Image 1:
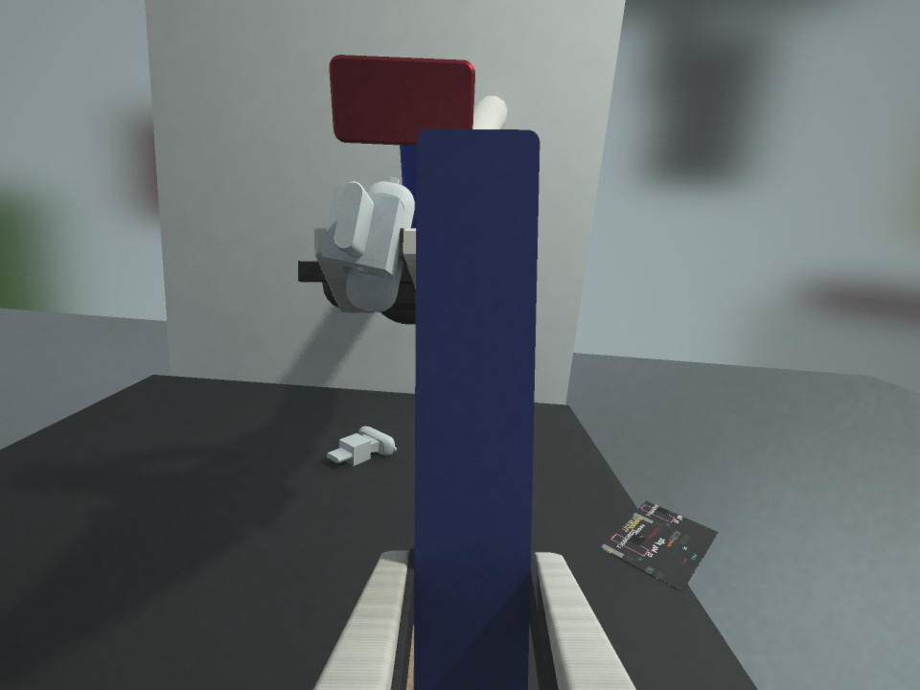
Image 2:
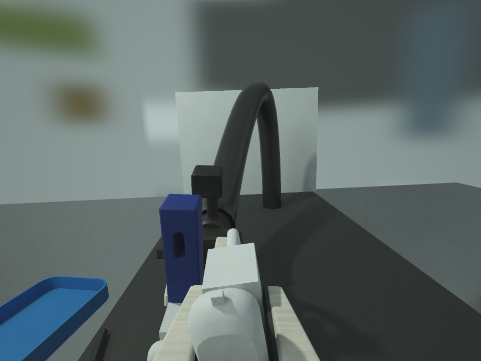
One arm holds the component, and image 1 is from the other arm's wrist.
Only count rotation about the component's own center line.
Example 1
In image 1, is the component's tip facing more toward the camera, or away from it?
Toward
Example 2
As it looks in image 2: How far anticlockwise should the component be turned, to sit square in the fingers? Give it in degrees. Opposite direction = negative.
-11
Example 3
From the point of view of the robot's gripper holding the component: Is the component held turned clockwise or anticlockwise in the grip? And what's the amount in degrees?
11 degrees anticlockwise
